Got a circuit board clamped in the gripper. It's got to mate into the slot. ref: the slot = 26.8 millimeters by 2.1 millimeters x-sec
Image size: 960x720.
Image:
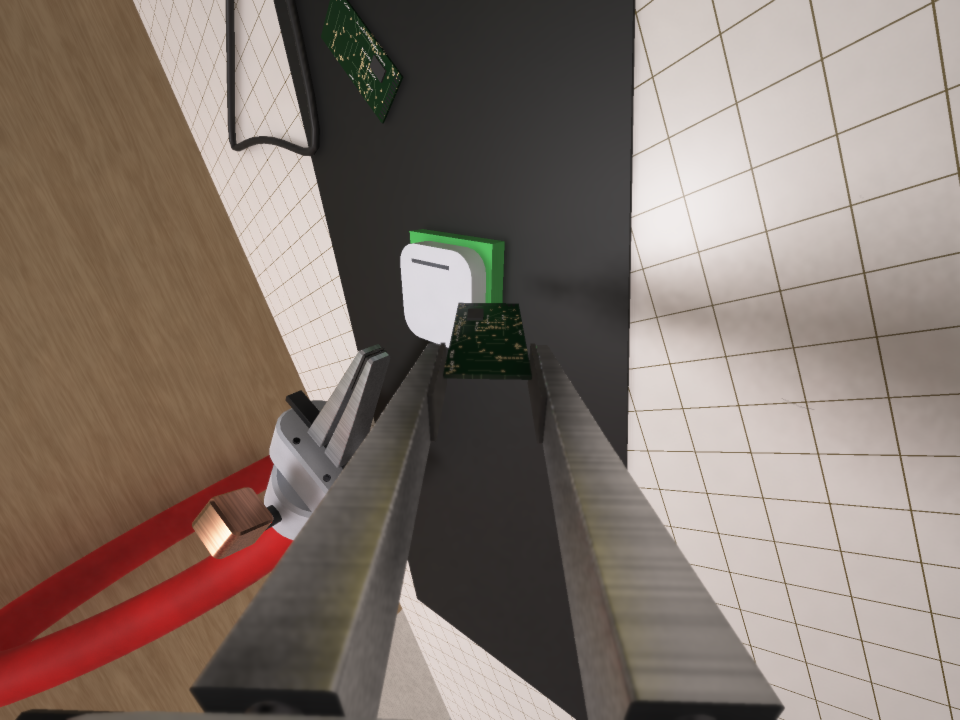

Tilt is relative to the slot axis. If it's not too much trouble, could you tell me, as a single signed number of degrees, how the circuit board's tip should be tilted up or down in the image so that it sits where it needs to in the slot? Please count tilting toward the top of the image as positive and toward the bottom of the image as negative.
-15°
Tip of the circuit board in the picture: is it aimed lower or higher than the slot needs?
higher
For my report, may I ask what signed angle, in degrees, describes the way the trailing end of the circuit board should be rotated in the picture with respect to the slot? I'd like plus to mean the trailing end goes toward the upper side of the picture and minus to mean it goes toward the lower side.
+15°
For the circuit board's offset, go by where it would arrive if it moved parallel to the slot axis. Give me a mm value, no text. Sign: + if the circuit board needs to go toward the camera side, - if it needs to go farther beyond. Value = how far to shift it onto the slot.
-38.8
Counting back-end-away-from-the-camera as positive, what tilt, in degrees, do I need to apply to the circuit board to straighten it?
35 degrees
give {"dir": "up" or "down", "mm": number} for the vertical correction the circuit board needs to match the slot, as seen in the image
{"dir": "up", "mm": 25.9}
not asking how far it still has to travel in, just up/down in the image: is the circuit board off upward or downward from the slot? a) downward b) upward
a
